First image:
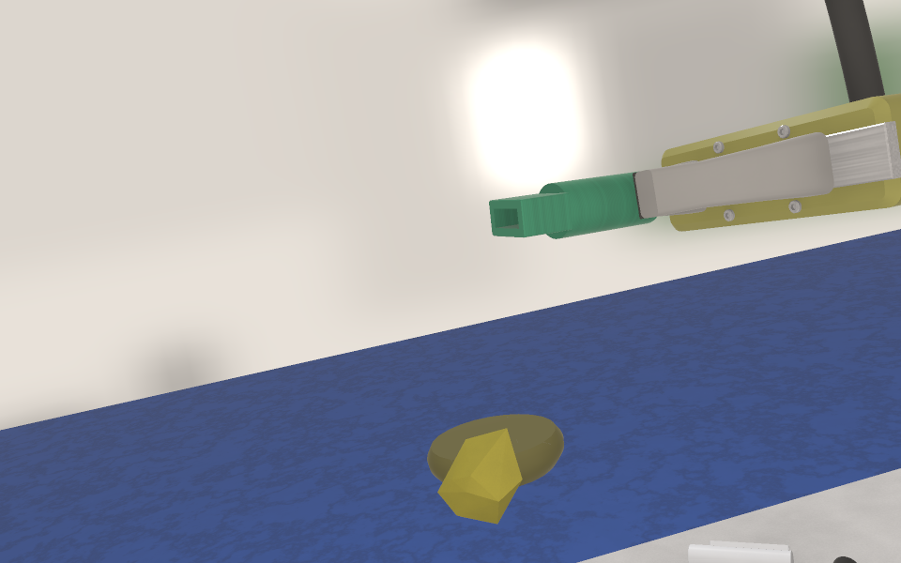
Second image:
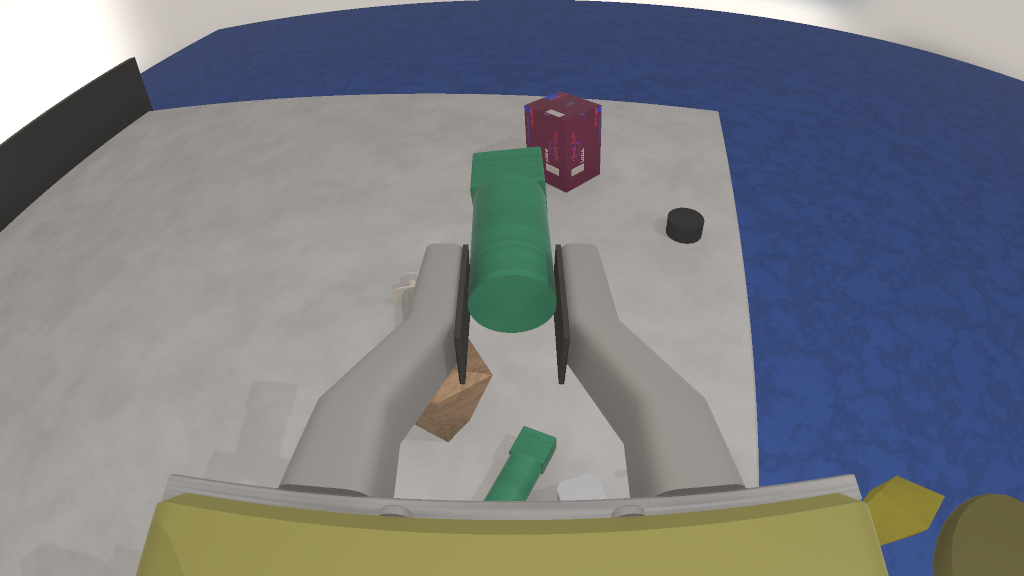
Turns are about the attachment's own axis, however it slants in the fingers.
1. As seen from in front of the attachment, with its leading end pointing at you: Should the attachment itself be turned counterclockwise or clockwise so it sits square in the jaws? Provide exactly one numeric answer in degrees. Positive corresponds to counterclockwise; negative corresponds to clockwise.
6
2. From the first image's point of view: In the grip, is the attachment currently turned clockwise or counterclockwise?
Clockwise
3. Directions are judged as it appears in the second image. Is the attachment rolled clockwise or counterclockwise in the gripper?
Counterclockwise
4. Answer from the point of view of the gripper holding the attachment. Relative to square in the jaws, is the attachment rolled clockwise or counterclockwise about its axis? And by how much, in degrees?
Counterclockwise, 6°
